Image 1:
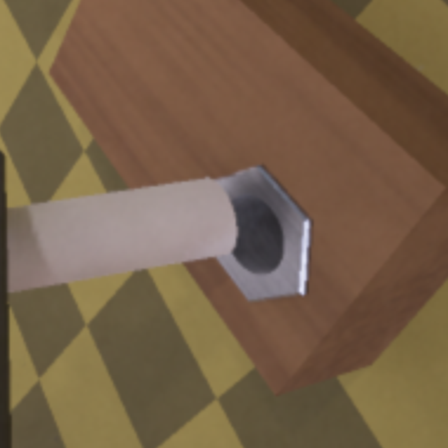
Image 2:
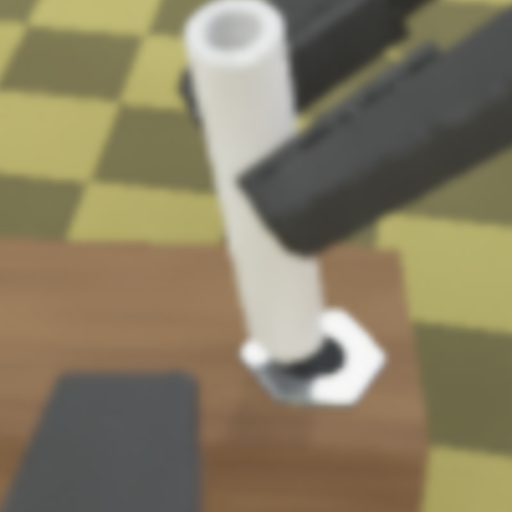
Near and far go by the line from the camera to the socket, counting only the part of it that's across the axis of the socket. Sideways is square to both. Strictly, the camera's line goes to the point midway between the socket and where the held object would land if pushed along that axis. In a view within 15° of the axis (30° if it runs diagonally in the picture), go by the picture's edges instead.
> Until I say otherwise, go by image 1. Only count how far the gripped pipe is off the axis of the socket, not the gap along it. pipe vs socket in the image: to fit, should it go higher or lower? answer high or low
low
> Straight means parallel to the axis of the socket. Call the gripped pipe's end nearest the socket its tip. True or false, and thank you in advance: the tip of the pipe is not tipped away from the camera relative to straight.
True
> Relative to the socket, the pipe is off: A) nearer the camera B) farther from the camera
B
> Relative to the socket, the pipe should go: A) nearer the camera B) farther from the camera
A
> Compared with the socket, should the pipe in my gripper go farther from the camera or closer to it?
It should go closer to the camera.
